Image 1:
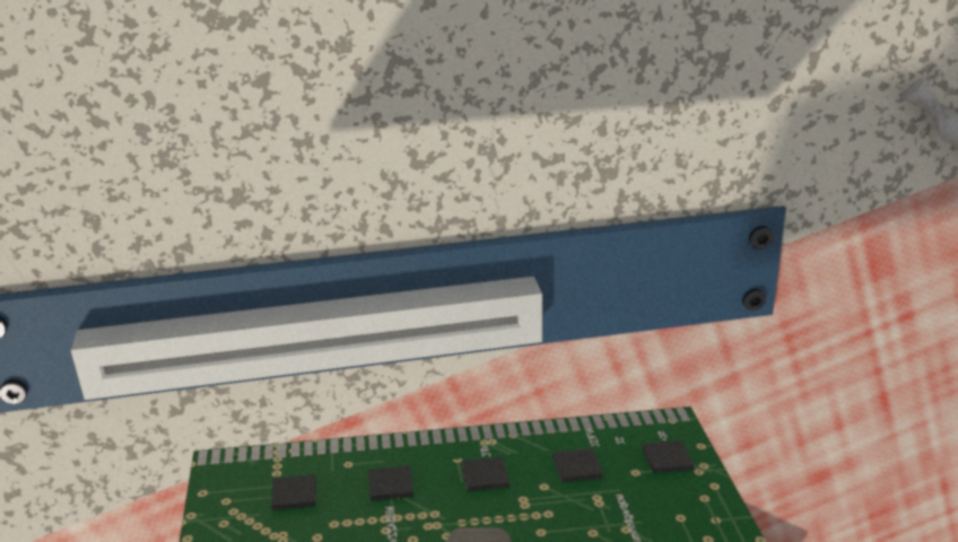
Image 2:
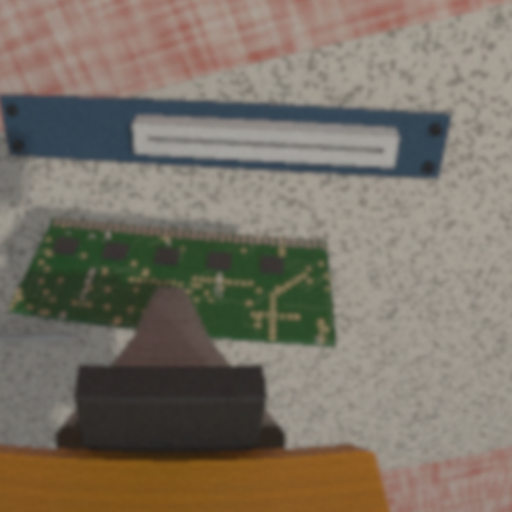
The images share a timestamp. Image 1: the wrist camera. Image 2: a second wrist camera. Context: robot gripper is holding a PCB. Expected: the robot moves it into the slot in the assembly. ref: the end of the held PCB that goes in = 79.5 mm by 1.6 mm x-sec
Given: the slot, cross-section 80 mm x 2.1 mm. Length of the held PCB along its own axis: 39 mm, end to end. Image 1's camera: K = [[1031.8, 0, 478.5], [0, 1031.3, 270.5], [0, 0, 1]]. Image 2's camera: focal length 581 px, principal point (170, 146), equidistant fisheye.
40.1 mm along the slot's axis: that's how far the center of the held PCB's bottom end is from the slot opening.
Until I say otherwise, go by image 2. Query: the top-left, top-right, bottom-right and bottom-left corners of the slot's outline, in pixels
(151, 137), (379, 148), (378, 154), (151, 142)
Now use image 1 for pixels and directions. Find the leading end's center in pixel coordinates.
(449, 430)
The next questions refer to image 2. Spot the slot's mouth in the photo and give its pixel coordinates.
(265, 145)
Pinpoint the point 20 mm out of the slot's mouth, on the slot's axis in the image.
(263, 177)
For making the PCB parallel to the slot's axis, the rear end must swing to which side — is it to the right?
No
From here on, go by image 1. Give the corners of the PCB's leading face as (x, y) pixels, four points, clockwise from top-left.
(205, 448), (680, 406), (679, 414), (206, 456)
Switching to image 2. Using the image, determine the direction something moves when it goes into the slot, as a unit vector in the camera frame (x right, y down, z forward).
[0.17, -0.48, 0.86]
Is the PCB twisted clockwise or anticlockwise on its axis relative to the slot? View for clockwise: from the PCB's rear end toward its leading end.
Clockwise
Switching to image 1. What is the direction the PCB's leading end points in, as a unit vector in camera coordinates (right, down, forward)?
[-0.14, -0.46, 0.87]
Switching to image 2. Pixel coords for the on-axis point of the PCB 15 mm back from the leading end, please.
(180, 266)
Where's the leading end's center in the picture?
(187, 231)
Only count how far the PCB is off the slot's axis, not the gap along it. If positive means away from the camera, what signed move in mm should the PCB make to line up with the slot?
-9 mm
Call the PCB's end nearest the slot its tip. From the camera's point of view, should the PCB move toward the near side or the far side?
Toward the near side.
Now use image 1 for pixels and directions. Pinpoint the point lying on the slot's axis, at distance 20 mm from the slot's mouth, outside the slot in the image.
(320, 407)
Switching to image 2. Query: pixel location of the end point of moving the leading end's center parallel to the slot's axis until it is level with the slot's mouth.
(204, 160)
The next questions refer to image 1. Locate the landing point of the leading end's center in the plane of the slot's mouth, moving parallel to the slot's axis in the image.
(419, 302)
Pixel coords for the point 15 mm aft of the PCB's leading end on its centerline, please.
(461, 492)
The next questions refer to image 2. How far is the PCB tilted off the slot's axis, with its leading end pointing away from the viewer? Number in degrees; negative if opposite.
-2
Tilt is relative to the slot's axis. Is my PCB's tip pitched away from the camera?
No.
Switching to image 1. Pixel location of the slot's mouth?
(316, 345)
